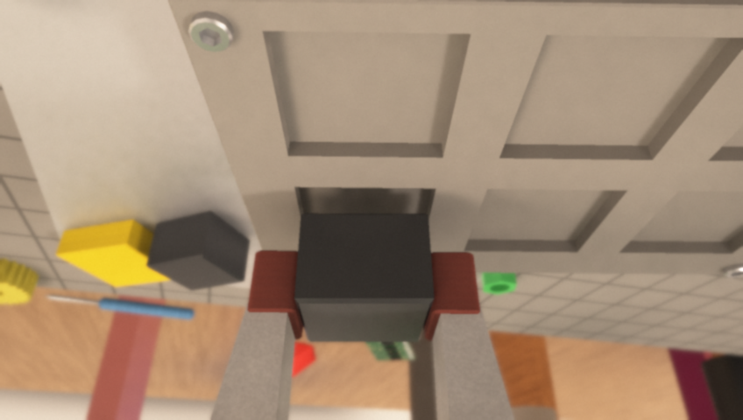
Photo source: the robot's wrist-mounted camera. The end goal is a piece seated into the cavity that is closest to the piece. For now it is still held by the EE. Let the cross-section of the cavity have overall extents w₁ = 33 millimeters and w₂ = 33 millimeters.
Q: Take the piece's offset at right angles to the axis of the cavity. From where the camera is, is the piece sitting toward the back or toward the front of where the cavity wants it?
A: front

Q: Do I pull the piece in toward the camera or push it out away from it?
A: Push it out away from the camera, 2.1 mm.

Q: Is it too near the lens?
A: Yes
